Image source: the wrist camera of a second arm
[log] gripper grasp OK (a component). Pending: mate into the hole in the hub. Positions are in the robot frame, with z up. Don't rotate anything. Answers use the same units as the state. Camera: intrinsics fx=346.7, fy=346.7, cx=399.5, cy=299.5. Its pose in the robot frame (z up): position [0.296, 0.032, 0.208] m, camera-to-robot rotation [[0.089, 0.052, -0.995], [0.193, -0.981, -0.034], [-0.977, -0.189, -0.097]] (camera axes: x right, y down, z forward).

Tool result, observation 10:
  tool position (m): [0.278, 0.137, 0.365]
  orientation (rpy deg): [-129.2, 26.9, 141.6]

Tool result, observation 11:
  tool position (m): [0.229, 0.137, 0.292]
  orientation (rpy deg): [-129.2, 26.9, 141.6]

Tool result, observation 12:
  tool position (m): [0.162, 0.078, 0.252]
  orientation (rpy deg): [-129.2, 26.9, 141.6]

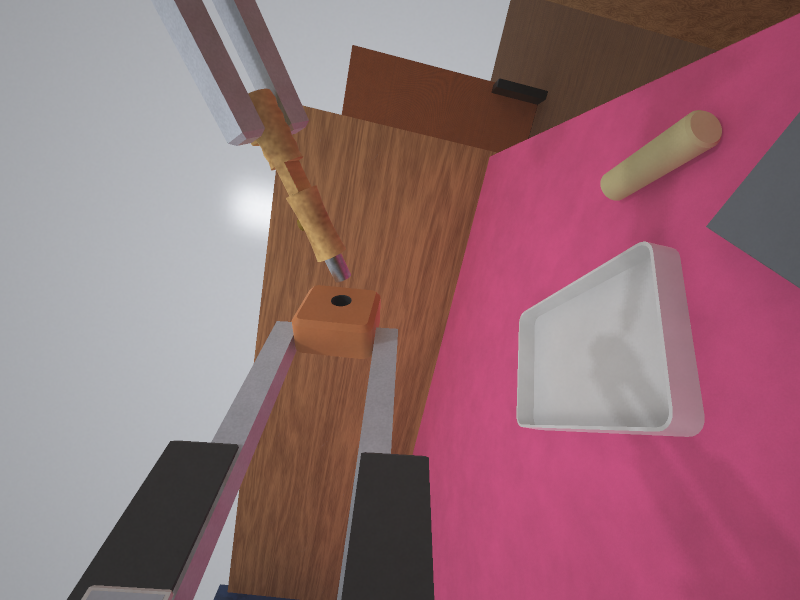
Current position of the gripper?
[0.162, 0.078, 0.252]
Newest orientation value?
[-129.2, 26.9, 141.6]
